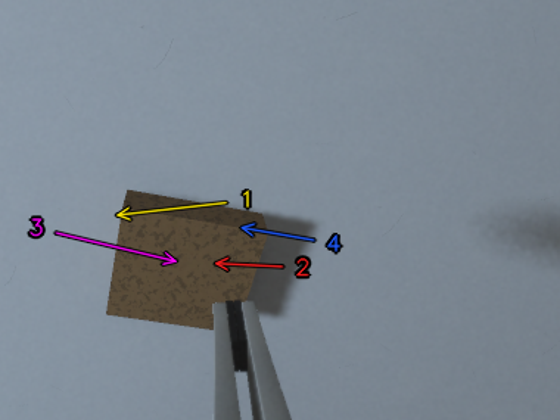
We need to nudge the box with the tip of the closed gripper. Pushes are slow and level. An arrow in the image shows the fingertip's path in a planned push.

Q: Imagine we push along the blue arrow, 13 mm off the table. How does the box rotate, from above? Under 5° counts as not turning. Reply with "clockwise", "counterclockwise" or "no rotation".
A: counterclockwise
